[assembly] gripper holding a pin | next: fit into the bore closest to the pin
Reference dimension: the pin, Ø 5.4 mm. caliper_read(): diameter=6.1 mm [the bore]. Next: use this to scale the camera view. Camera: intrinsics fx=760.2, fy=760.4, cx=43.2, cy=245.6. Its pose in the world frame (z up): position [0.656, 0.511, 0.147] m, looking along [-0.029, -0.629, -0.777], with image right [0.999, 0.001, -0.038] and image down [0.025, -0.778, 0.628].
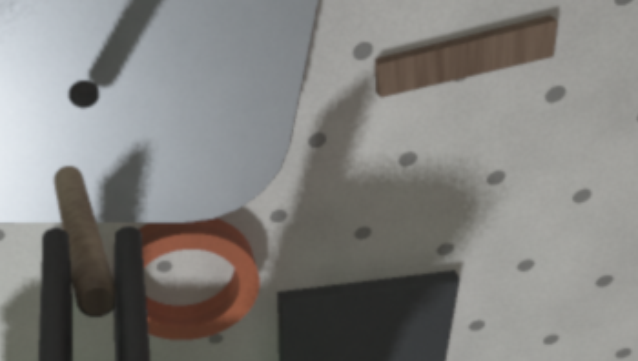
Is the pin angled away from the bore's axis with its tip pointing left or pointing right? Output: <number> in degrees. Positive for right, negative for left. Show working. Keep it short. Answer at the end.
Tip at (68, 178)
30 mm back along its center line: (84, 248)
If it were straight, that would be at (65, 289)
The difference has a component of 18.9 px right
At about 6.72 px/mm, that's 18.9 / 6.72 = 2.8 mm
Its rear end leans asin(2.8 / 30) = 5° that way, so its tip points left
Answer: -5
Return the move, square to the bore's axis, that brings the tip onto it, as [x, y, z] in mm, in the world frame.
[2.6, 7.8, 0.0]
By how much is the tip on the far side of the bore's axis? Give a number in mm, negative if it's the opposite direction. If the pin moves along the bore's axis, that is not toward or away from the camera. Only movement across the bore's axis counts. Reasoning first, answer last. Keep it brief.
Tip at (68, 178), bore at (83, 94)
Gap along the axis ≈ 17.6 mm
Pushed straight in, it lands at (69, 129)
Its miss has a component of 35.1 px farther from the camera
Scale that way ≈ 4.51 px/mm
Offset = 35.1 / 4.51 = 7.8 mm
Answer: +7.8
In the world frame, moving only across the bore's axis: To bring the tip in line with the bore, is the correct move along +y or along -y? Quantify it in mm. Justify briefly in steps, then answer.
Move right ≈ 2.8 mm, along [1.00, 0.02, 0.00]
Move farther from the camera ≈ -7.8 mm, along [0.02, -1.00, 0.00]
y: 2.8 × 0.02 + -7.8 × -1.0 = 7.9 mm
Answer: +y, 7.9 mm
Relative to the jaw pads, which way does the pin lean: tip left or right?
Left
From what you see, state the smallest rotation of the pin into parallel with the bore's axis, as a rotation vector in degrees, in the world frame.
[14, -5, 0]
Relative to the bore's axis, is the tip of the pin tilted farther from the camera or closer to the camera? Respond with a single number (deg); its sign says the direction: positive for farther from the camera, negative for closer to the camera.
+14
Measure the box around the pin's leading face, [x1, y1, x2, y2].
[57, 168, 79, 189]
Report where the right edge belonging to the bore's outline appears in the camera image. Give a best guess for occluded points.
(99, 94)
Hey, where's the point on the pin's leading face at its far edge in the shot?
(68, 189)
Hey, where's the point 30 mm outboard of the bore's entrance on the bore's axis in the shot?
(84, 181)
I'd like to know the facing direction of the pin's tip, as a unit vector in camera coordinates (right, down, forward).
[-0.05, -0.42, 0.91]
